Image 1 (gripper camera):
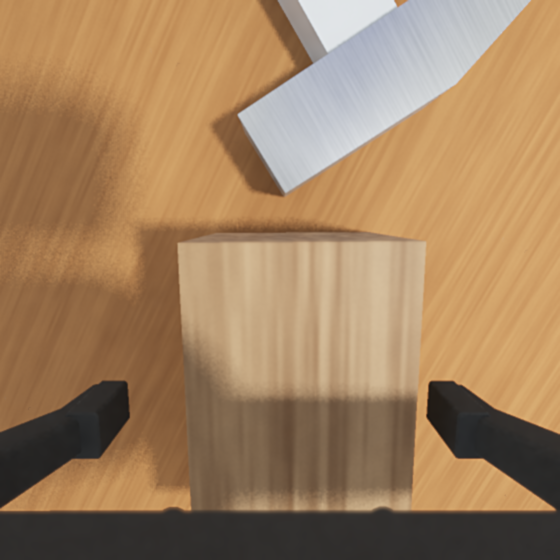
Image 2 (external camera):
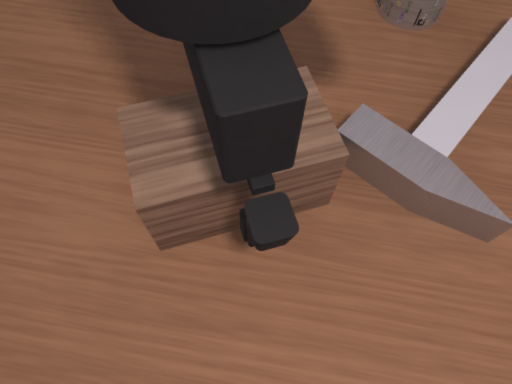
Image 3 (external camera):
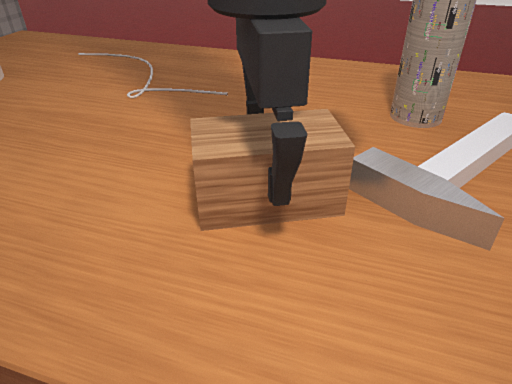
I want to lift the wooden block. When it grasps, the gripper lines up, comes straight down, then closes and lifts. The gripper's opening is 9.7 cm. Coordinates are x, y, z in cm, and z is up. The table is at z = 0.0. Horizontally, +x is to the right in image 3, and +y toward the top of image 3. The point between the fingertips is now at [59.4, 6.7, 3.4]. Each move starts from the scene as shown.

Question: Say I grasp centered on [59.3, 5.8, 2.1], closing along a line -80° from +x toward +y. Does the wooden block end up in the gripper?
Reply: Yes.

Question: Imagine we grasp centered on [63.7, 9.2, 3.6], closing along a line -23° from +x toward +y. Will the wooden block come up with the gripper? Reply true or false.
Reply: false

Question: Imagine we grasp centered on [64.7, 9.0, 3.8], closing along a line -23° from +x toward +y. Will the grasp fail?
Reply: Yes
